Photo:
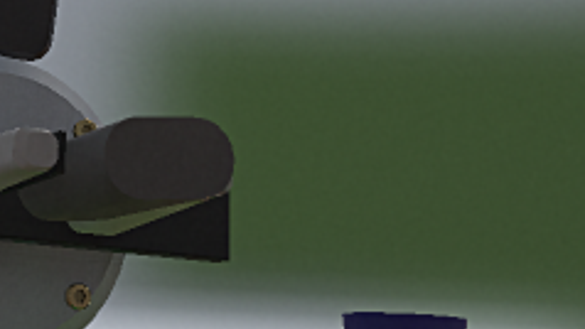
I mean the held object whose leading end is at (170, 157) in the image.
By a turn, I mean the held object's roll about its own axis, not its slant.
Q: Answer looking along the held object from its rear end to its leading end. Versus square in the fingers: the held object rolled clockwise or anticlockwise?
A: Clockwise
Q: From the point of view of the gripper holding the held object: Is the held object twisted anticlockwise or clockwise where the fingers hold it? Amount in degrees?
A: Clockwise, 6°
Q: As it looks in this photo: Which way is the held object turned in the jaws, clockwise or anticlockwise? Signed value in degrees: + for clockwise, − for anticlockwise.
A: -6
